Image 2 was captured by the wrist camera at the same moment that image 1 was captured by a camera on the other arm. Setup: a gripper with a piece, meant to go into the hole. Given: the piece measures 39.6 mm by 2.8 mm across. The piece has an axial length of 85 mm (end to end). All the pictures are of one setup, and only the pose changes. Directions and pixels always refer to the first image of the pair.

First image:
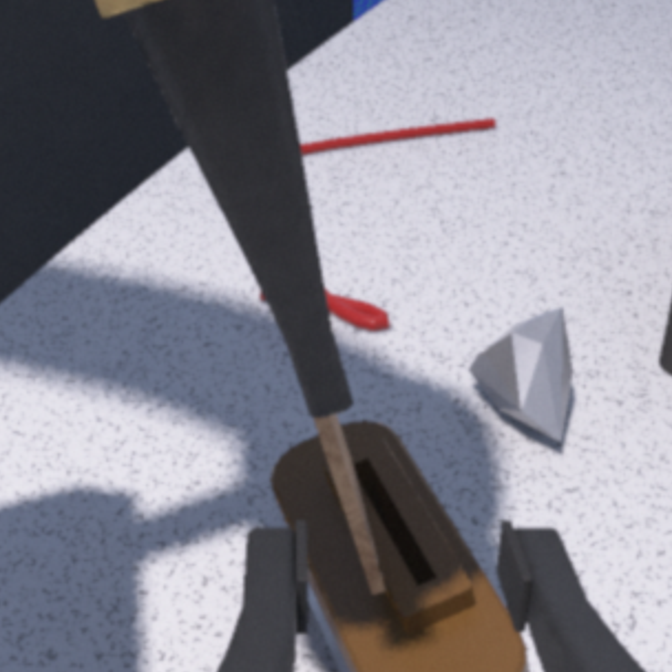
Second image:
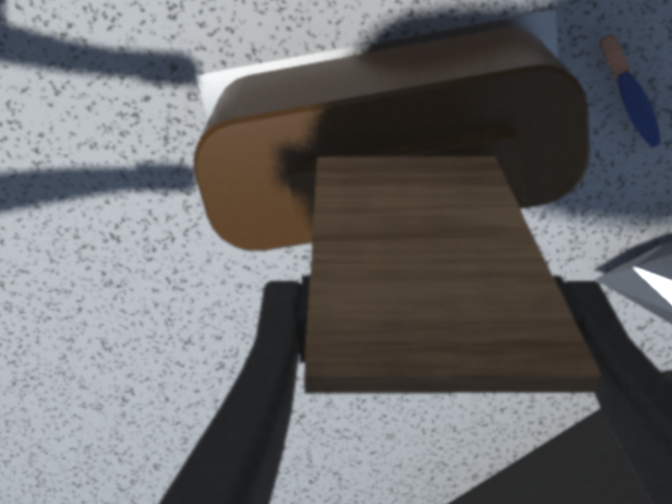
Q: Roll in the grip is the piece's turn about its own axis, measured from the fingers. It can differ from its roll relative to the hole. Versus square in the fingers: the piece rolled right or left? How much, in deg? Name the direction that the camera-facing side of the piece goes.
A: 0°

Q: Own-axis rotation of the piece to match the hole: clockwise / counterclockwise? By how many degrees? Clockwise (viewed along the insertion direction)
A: Counterclockwise, 10°

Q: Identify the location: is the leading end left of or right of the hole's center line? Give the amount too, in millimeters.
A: Left, 7 mm

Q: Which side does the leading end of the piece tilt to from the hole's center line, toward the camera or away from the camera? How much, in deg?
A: 0°

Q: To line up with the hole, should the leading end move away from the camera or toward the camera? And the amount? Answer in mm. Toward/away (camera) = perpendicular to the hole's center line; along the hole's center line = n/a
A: Away, 1 mm

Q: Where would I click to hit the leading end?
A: [362, 526]

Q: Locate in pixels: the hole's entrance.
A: [391, 518]

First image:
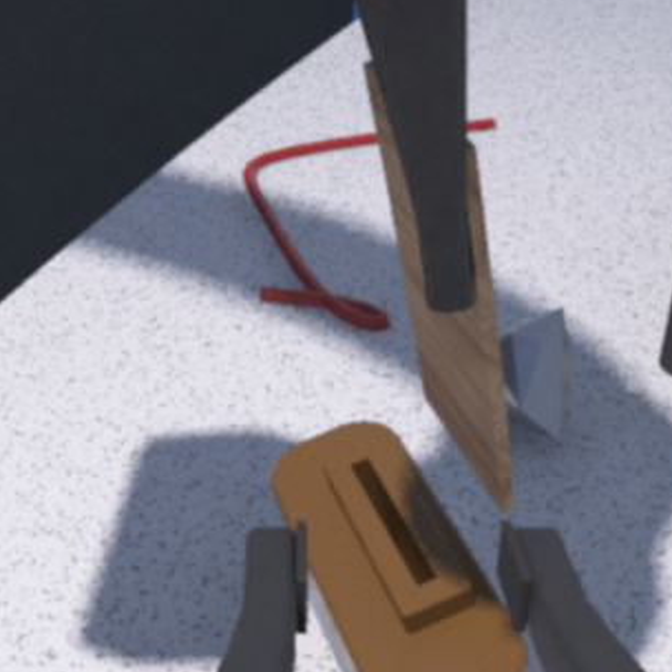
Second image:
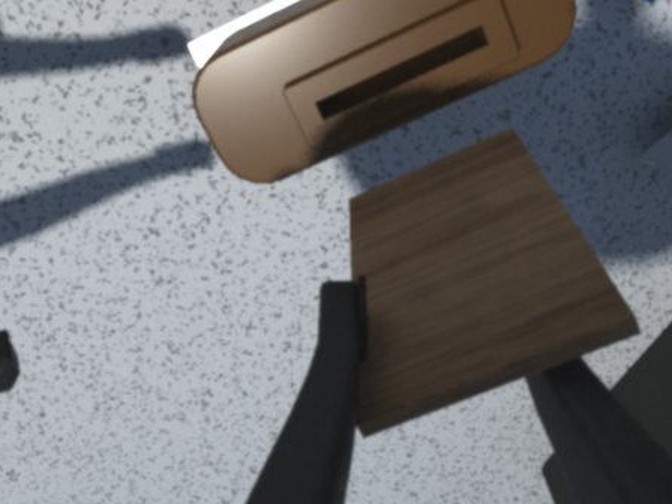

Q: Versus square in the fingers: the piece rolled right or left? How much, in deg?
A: Right, 25°

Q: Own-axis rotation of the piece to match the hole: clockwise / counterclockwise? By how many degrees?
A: 0°

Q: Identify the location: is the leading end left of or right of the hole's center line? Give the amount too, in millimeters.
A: Right, 20 mm

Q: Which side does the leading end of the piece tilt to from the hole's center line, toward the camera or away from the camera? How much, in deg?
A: Away, 1°

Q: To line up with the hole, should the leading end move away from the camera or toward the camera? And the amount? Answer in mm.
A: Toward, 3 mm

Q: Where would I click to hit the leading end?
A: [467, 451]

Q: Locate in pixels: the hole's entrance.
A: [391, 518]

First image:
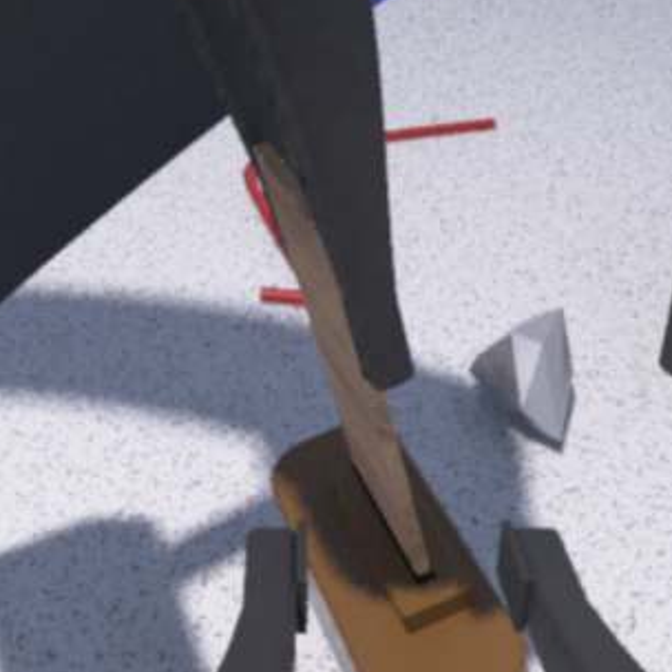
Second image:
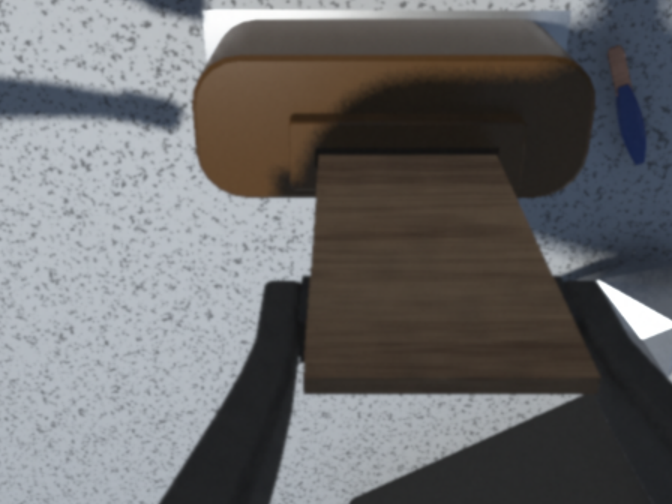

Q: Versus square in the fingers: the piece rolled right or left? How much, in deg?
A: 0°

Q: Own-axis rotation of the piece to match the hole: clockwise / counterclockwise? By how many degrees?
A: 0°

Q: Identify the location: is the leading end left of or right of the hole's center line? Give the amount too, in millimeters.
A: 0 mm

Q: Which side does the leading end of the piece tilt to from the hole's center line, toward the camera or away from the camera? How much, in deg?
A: 0°

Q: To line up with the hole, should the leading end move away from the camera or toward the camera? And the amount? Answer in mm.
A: 0 mm

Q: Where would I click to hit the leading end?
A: [389, 512]

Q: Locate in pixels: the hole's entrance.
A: [391, 518]

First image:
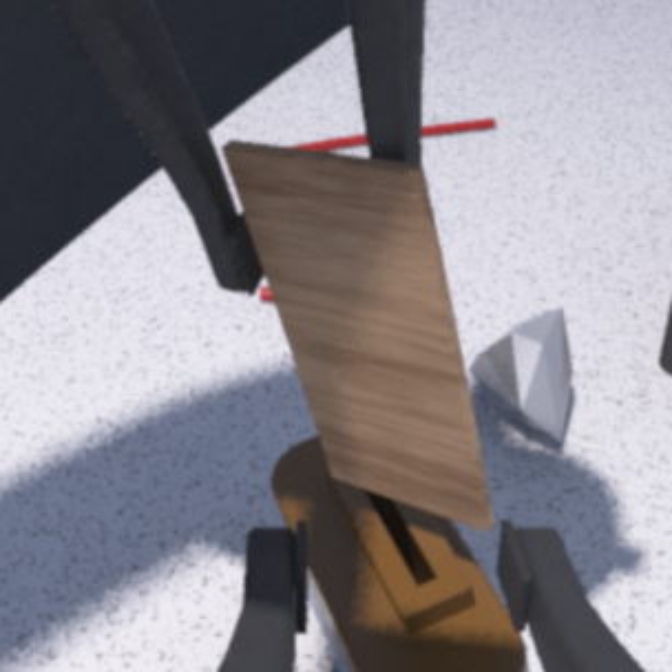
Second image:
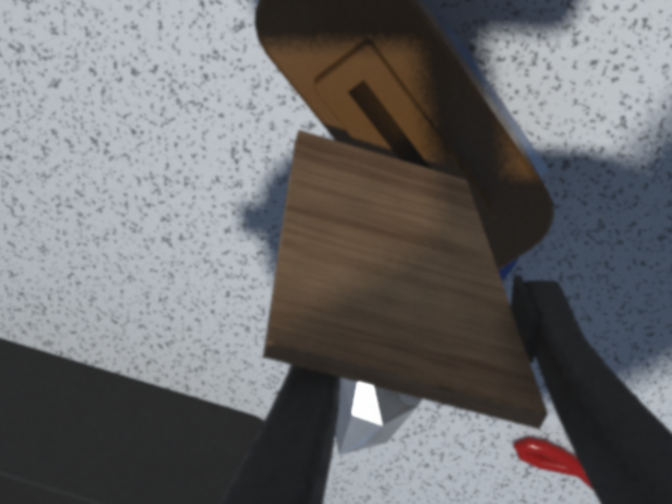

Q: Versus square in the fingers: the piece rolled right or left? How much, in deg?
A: Left, 18°

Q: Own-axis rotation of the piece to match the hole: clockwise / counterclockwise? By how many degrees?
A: Clockwise, 35°

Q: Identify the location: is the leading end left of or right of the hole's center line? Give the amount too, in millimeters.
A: Right, 5 mm

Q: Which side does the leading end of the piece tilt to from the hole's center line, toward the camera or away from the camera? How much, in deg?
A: 0°

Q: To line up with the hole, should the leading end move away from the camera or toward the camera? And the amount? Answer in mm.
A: Away, 5 mm

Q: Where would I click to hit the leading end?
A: [410, 499]

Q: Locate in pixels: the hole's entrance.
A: [391, 518]
